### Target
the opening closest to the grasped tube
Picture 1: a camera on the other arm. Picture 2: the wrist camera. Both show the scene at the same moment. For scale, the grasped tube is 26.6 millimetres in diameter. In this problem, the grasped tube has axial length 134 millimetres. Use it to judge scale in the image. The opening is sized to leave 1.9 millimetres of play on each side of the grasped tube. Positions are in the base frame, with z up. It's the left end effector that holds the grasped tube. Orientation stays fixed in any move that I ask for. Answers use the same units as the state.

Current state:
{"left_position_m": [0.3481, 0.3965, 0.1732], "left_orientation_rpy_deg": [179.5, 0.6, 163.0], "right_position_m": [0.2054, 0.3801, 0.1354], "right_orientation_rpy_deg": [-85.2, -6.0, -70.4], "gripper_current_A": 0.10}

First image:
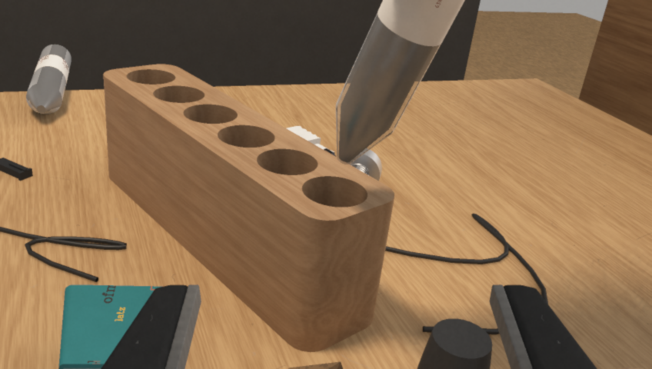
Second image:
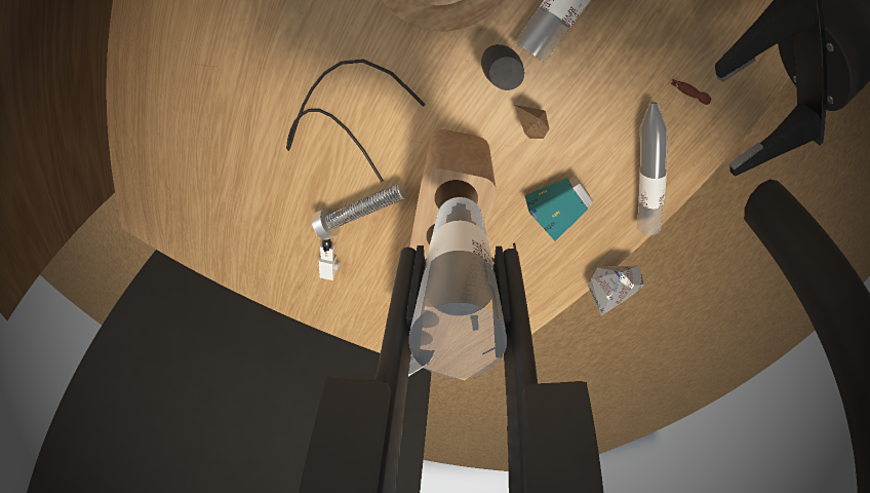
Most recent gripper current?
0.10 A
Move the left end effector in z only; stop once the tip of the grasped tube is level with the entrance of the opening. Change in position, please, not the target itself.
[0.0000, 0.0000, -0.0184]
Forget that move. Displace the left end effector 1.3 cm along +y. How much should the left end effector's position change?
[0.0000, 0.0130, 0.0000]
